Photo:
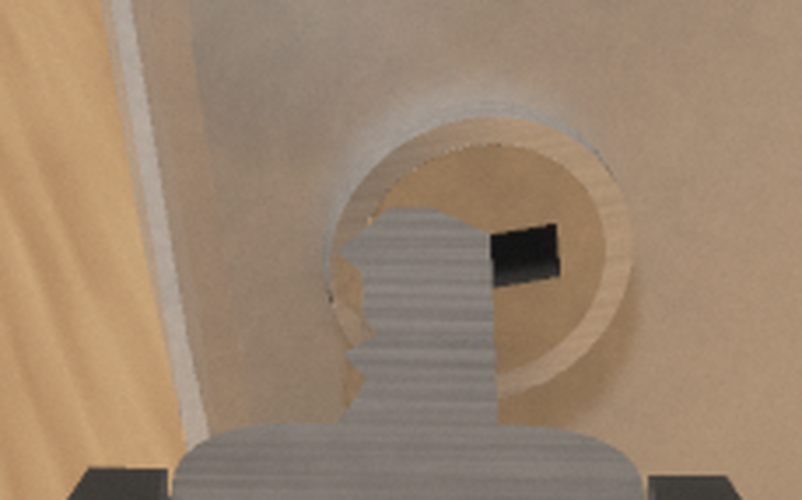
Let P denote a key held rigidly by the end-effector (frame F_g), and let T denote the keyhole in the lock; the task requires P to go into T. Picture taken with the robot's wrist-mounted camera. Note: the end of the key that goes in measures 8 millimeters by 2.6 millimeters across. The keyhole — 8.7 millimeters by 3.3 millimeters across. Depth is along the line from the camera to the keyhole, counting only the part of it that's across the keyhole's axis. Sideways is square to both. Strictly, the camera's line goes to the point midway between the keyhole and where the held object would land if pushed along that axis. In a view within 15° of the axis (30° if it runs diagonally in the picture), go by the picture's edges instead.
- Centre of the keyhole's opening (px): (481, 262)
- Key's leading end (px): (411, 231)
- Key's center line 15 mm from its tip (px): (409, 365)
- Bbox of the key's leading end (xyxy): [387, 207, 434, 254]
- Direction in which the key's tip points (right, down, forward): [0.01, -0.54, 0.84]
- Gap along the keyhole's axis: 6.8 mm
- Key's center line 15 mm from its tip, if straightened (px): (464, 357)
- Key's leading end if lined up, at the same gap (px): (506, 315)
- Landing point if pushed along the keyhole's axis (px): (389, 180)
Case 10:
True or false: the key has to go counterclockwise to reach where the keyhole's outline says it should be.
True.
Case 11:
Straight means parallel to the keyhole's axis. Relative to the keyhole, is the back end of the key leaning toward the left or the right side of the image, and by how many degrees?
Toward the left side, 10 degrees
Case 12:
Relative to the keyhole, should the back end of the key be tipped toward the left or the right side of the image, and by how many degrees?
Toward the right side, 10 degrees
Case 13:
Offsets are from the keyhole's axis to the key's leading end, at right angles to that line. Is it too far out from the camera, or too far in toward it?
Too far in toward the camera, 6.8 mm.
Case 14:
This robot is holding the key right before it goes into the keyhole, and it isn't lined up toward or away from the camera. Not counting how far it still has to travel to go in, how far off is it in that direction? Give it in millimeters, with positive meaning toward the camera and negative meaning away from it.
+6.8 mm
